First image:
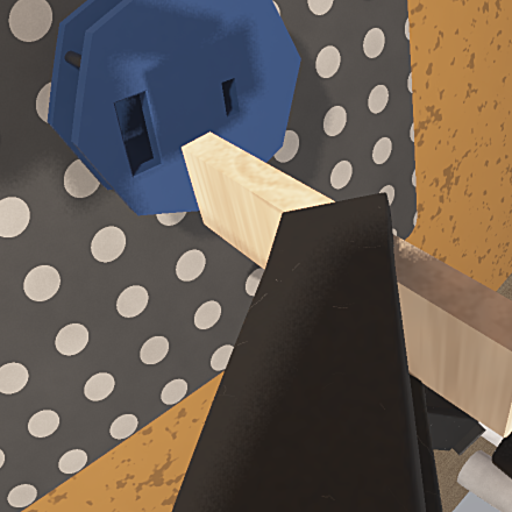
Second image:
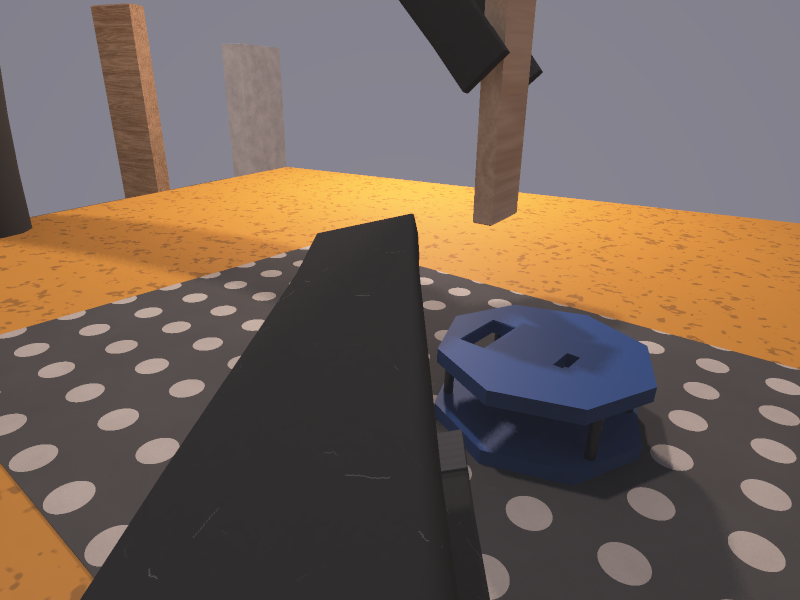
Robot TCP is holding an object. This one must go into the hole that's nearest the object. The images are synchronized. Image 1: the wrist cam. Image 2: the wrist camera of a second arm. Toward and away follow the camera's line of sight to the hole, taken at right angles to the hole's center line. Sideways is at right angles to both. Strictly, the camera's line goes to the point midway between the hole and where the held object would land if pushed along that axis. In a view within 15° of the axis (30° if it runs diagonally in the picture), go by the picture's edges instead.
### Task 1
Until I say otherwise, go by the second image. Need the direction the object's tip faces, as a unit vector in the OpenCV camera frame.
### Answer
[0.00, 0.91, 0.42]
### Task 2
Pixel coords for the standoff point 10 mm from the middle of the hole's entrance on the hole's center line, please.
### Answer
(490,315)
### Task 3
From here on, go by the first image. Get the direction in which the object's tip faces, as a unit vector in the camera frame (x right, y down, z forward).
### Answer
[-0.71, -0.40, 0.58]
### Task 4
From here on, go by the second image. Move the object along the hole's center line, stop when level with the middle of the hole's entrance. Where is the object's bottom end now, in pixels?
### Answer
(484,326)
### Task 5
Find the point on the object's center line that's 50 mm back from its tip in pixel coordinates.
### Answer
(503,109)
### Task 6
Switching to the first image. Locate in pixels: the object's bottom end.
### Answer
(205,178)
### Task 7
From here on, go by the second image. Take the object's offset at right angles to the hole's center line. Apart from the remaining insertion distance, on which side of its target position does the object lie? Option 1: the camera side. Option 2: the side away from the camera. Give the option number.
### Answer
2
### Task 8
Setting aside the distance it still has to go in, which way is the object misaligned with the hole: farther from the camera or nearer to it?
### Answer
Farther
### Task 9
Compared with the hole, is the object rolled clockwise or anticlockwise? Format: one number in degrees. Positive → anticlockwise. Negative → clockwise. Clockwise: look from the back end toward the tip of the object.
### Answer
5
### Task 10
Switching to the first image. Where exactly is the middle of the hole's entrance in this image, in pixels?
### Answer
(139,134)
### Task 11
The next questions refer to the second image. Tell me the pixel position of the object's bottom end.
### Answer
(495,218)
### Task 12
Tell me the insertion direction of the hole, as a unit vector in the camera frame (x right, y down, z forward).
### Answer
[-0.03, 0.92, 0.39]
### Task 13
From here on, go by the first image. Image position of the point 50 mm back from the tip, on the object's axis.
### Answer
(318,253)
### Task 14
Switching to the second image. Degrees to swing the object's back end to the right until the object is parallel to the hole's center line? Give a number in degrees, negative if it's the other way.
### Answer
1
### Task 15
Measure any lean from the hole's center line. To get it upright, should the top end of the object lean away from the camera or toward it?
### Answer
away
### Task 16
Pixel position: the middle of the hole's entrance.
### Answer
(488,333)
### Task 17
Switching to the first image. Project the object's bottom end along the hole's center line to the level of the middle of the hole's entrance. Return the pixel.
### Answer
(124,129)
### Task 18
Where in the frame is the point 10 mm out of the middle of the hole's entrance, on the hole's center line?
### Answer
(151,141)
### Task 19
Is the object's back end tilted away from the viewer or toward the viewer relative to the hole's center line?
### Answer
away
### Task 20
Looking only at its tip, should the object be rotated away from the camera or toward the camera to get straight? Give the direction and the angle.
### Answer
Away from the camera, 2°
